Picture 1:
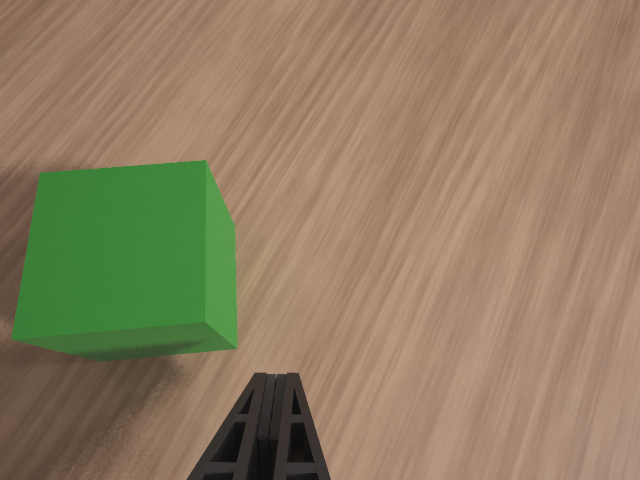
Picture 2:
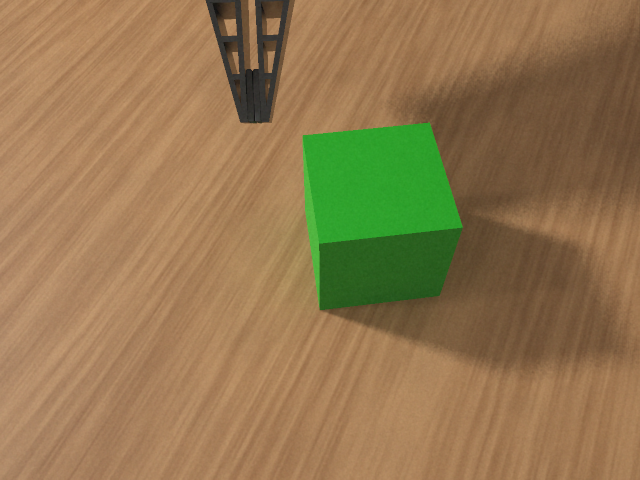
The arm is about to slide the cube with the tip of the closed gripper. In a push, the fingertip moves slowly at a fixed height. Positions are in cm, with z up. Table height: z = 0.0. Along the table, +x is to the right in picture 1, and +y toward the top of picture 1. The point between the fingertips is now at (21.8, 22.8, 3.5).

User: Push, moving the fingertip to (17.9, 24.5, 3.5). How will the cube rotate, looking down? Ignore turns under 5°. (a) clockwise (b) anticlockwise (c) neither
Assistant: a

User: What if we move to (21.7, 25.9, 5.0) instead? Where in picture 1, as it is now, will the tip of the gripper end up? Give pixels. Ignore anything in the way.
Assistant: (271, 261)

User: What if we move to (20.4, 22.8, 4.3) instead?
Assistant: (215, 398)

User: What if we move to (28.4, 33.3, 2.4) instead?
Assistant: (470, 91)

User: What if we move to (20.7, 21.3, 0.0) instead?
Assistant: (250, 454)

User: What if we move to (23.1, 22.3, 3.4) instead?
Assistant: (329, 417)
